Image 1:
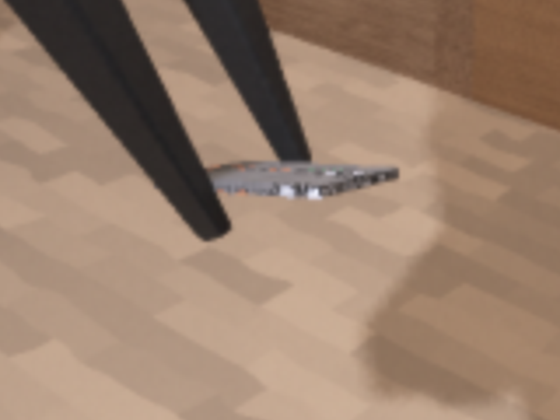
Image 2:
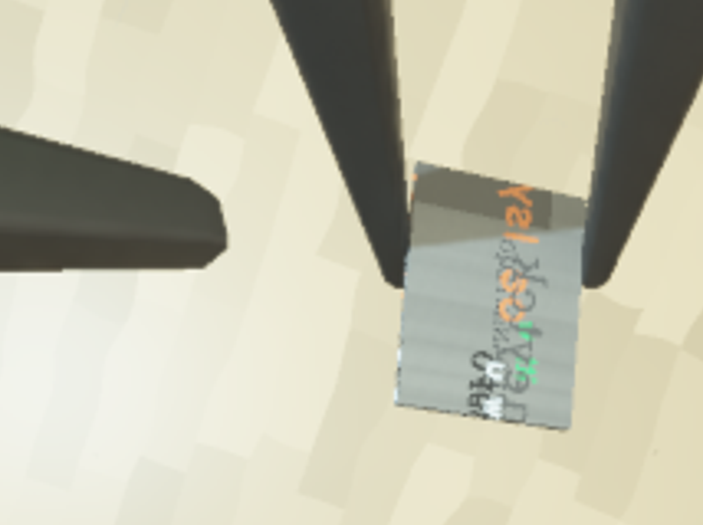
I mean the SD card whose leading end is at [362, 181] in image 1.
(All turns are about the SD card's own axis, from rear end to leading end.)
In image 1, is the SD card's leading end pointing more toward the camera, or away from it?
toward
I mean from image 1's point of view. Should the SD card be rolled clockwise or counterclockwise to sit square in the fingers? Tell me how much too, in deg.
counterclockwise, 18°
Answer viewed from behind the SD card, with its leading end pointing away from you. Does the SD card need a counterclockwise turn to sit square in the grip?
no
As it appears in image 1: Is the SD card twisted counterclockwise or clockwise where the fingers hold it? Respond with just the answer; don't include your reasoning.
clockwise
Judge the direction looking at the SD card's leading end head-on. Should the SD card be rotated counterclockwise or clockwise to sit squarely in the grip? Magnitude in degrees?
counterclockwise, 18°
